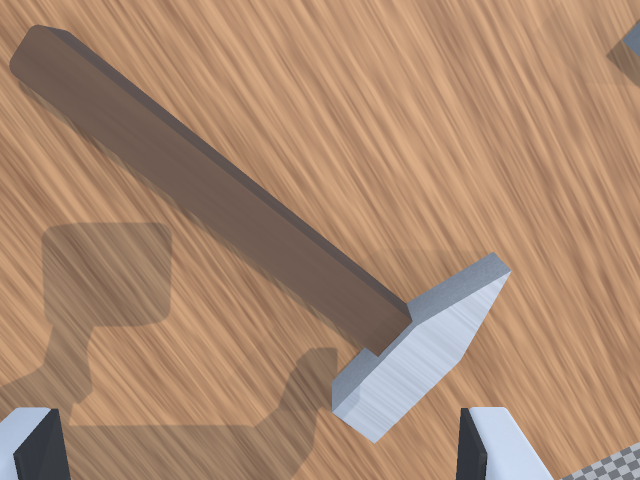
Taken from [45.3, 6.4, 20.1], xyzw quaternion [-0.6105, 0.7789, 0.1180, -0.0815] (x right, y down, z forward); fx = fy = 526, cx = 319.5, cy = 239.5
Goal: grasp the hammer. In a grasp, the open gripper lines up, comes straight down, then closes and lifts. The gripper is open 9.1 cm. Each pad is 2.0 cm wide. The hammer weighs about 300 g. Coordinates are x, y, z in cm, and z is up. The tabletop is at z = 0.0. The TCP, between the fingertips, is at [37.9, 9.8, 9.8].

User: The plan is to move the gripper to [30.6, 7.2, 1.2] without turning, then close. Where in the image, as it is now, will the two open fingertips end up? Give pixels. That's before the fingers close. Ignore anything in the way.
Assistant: [286, 441] and [502, 441]

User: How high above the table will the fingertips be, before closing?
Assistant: 1.2 cm

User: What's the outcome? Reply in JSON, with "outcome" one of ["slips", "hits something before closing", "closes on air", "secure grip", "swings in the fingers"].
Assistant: {"outcome": "slips"}

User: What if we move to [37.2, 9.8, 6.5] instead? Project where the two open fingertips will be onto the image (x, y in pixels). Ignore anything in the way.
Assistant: [128, 391] and [435, 391]

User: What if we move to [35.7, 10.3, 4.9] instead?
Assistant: [148, 405] and [421, 404]
